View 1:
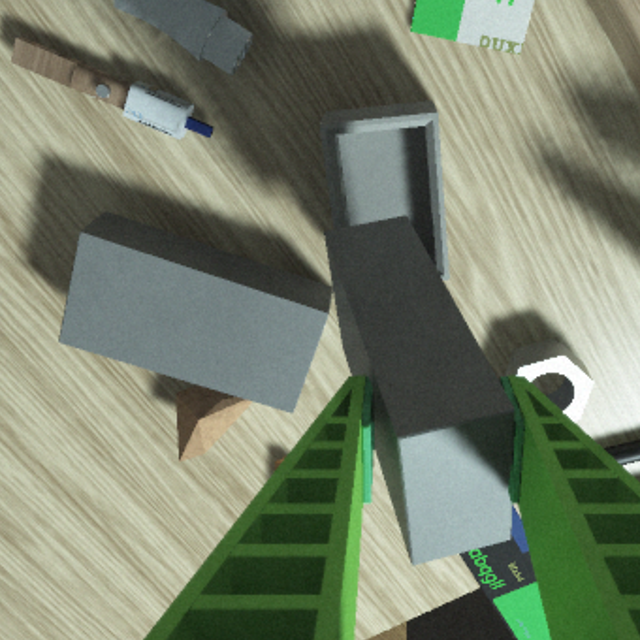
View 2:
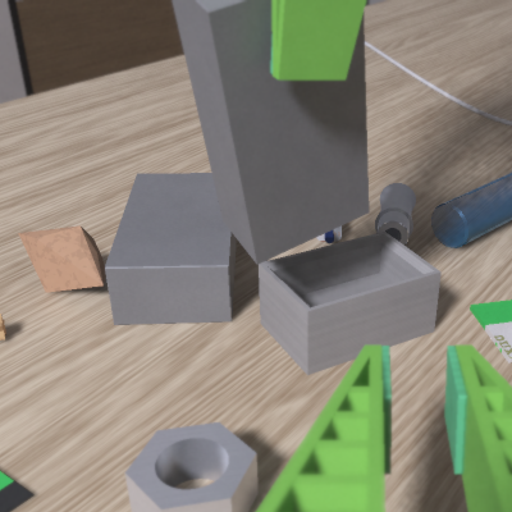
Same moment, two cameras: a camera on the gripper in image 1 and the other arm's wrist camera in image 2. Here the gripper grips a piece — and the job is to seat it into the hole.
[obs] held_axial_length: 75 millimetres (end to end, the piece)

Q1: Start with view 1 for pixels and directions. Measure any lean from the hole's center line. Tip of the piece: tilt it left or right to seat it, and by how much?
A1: Right by 14°
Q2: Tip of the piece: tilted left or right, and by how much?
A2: Left by 14°
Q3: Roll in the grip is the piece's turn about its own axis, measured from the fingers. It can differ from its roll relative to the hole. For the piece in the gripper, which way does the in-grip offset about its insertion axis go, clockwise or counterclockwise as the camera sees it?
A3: counterclockwise
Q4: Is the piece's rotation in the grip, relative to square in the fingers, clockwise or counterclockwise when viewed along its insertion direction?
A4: Counterclockwise
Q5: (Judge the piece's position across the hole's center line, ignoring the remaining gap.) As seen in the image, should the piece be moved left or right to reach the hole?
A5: Right
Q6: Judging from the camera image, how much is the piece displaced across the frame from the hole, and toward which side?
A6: 3.7 mm toward the left
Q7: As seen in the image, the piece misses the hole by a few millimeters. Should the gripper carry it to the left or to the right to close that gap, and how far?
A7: To the right, 3.7 mm
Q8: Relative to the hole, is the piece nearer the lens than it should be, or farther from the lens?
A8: Farther
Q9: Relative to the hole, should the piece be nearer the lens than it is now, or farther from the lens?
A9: Nearer
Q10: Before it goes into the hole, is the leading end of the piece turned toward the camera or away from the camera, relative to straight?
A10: toward
